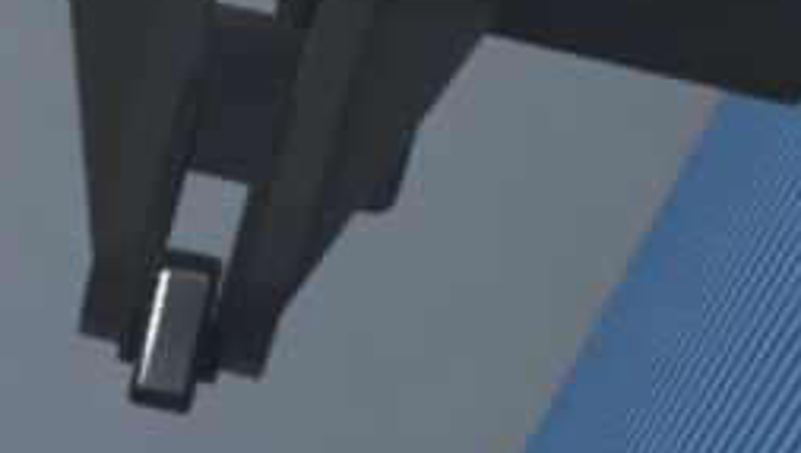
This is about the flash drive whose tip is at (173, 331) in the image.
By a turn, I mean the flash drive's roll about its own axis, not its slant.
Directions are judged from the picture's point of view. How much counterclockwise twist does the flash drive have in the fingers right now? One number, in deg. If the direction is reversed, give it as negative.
3

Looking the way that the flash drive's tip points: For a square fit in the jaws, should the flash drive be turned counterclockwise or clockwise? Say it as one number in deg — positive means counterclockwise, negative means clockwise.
3

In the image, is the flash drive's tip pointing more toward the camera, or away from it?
toward
